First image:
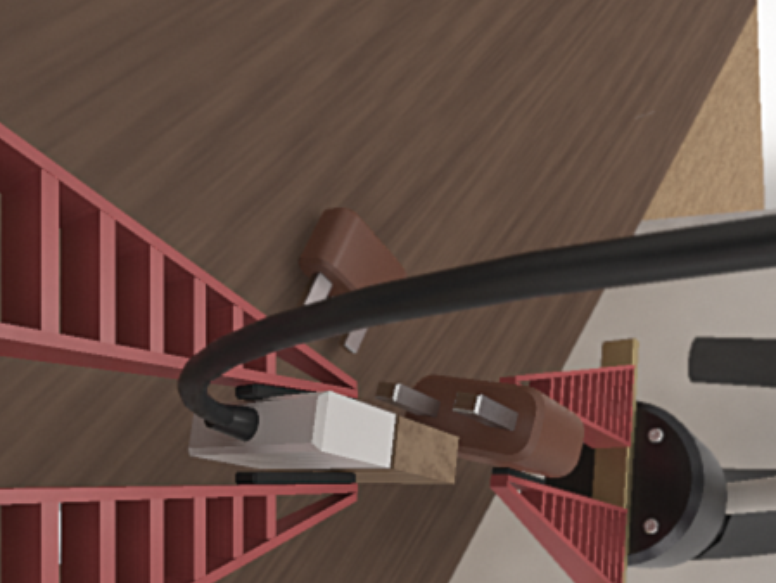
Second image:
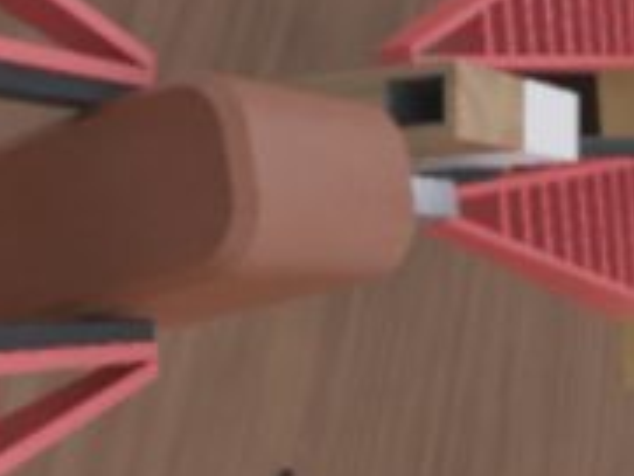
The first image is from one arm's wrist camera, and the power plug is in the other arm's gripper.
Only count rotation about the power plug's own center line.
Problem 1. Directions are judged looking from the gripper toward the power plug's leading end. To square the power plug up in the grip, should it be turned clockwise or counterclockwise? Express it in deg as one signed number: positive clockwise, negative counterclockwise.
10
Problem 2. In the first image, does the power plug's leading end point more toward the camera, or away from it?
Toward
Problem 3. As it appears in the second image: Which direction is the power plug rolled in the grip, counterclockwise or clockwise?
Counterclockwise
